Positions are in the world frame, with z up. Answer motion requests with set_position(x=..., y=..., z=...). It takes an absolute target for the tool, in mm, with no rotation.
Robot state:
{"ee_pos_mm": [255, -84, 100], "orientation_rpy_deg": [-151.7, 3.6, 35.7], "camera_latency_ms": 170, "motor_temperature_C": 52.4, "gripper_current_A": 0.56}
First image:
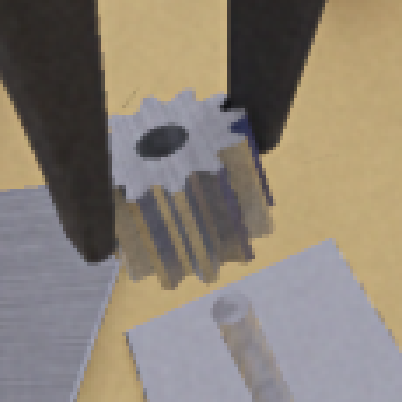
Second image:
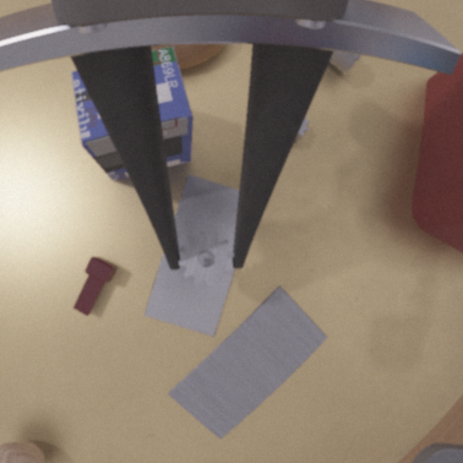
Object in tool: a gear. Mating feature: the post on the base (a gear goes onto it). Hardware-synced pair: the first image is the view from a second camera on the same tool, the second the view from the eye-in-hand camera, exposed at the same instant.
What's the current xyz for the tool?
[255, -84, 100]

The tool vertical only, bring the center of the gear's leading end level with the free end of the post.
set_position(x=255, y=-84, z=85)

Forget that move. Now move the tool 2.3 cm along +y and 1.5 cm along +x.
set_position(x=270, y=-61, z=100)
